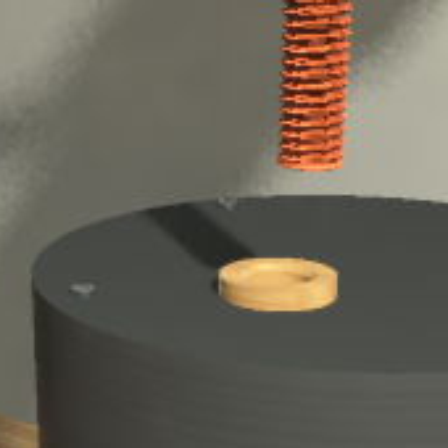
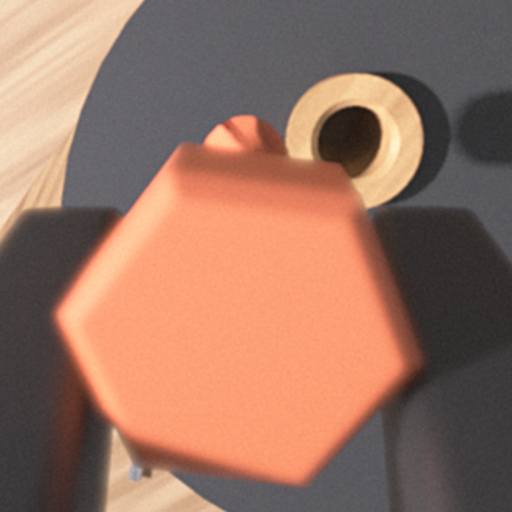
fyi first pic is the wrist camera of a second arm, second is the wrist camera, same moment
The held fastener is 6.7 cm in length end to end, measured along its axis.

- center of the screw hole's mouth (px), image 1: (278, 273)
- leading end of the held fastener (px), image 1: (309, 164)
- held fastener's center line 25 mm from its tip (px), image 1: (316, 6)
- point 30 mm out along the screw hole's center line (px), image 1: (284, 105)
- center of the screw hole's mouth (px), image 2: (354, 143)
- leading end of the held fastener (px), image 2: (245, 159)
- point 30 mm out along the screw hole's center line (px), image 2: (384, 176)
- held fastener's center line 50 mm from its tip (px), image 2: (243, 263)
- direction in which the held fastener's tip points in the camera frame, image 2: [0.00, -0.30, 0.96]
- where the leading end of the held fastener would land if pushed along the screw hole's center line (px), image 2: (245, 136)
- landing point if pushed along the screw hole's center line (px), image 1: (303, 301)

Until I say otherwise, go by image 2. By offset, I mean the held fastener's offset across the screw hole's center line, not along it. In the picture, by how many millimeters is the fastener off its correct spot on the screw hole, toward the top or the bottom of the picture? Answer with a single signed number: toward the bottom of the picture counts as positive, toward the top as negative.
-1 mm

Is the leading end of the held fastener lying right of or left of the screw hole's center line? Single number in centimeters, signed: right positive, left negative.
-1.8

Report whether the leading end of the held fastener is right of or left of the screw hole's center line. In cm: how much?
left, 1.8 cm

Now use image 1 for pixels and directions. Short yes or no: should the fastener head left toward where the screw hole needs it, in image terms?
Yes

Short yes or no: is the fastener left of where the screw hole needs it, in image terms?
No
